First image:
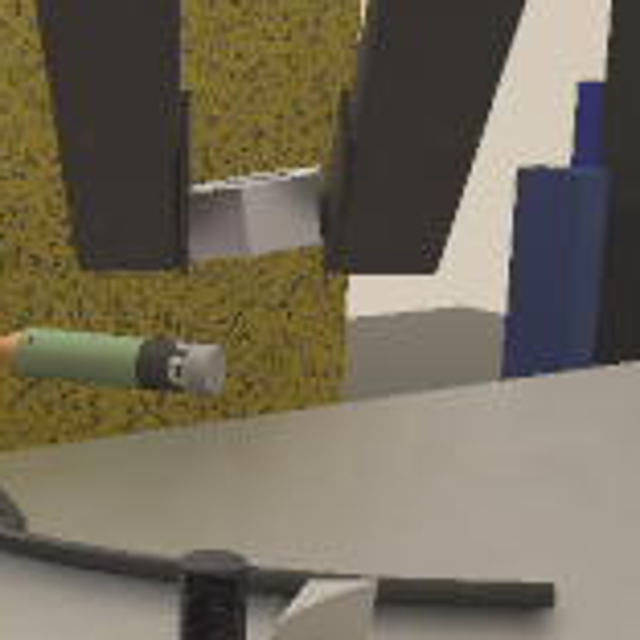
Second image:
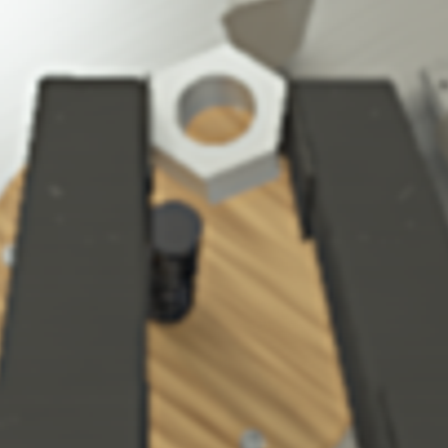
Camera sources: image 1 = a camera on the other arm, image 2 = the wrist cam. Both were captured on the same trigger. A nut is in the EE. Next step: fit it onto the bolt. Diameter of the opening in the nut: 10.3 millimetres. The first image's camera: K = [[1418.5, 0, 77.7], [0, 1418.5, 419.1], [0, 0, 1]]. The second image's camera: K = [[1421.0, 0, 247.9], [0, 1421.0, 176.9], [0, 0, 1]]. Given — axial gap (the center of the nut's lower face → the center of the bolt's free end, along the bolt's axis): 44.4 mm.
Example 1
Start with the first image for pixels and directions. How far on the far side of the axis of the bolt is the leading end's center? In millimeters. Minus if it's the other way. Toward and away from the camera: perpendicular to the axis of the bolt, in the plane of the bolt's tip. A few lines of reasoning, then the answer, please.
The first image: leading end at [261, 246], bolt at [214, 559]
The second image: leading end at [223, 140], bolt at [173, 226]
Let g be the gap along the axis, d the offset away from the first image's camera, and s the offset to the right in the first image
s ≈ 5.1 mm
In the first image it looks 39.5 mm out along the axis: 0.94 g + 0.33 d = 39.5
In the second image it looks 11.4 mm out along the axis: 0.4 g + 0.92 d + 0.06 s = 11.4
Solving: g = 44.6 mm, d = -7.3 mm
=> -7.3
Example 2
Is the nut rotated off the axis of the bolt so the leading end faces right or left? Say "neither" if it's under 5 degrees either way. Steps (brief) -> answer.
Leading end at [261, 246]
10 mm back along its center line: [250, 167]
If it were straight, that would be at [264, 166]
The difference has a component of 13.7 px left
At about 8.09 px/mm, that's 13.7 / 8.09 = 1.7 mm
Its top leans asin(1.7 / 10) = 10° that way, so its leading end points right
=> right
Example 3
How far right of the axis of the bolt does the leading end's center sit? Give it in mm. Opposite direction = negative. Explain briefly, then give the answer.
Leading end at [261, 246], bolt at [214, 559]
Gap along the axis ≈ 44.4 mm
Pushed straight on, it lands at [251, 579]
Its miss has a component of 37.5 px right
Scale that way ≈ 7.38 px/mm
Offset = 37.5 / 7.38 = 5.1 mm
=> +5.1
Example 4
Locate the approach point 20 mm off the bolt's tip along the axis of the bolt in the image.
[217, 420]
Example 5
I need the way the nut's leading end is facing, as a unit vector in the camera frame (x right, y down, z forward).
[0.17, 0.96, 0.21]
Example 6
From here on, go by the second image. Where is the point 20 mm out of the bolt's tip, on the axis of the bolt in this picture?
[177, 171]
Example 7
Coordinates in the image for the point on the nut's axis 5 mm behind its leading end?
[218, 122]
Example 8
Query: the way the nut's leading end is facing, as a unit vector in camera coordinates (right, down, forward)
[0.09, 0.43, 0.90]
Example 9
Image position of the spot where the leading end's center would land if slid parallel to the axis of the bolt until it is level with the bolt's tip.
[205, 268]
